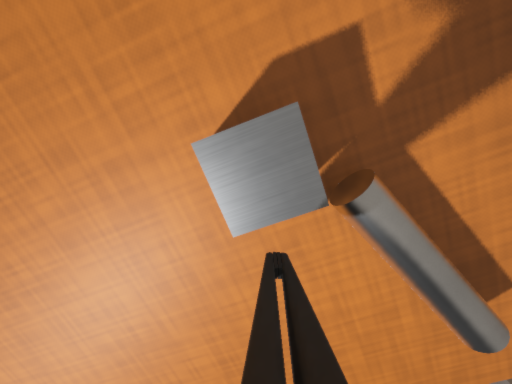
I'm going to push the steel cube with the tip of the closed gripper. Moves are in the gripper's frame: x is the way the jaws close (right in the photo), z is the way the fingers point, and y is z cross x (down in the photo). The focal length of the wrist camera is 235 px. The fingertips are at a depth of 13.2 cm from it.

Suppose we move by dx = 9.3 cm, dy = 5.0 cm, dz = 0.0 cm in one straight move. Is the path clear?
Yes.
